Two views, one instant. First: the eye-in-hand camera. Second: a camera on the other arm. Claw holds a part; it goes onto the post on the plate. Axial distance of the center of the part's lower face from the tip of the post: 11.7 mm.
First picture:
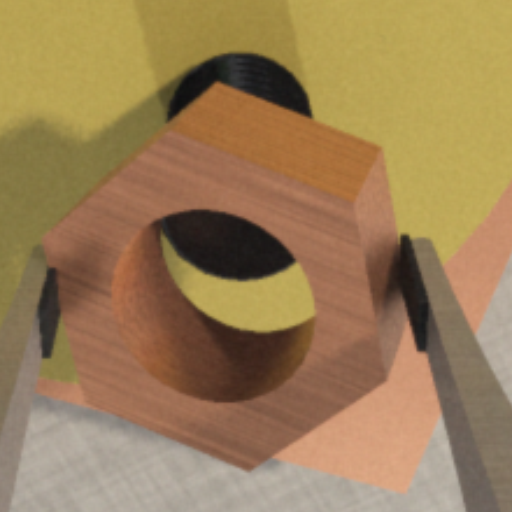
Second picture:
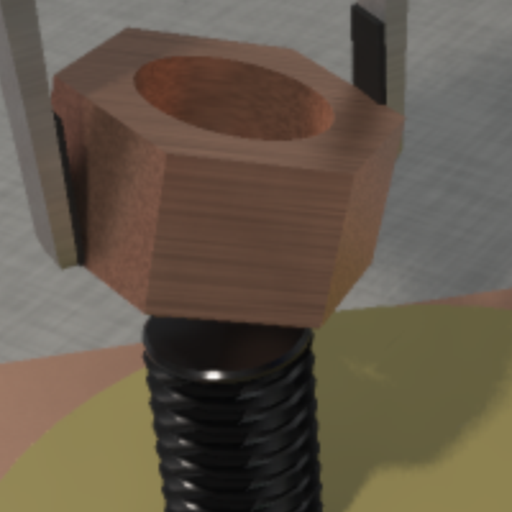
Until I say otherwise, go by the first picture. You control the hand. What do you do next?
Tilt the part's back end 14.8° right and 2.0° to the far side, pivoting on its leading end. Shift the part 1.1 mm left. Then push it straight on.
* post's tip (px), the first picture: (242, 207)
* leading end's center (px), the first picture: (252, 244)
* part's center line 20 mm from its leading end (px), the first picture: (212, 307)
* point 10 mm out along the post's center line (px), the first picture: (243, 236)
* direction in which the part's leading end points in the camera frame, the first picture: [0.27, -0.38, 0.88]
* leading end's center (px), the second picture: (209, 249)
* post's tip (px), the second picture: (226, 325)
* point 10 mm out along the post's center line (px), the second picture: (219, 260)
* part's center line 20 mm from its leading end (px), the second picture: (234, 99)
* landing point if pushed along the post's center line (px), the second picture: (217, 326)
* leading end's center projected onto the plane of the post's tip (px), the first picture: (250, 210)

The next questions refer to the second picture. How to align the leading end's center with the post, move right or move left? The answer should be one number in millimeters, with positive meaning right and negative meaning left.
+1.2
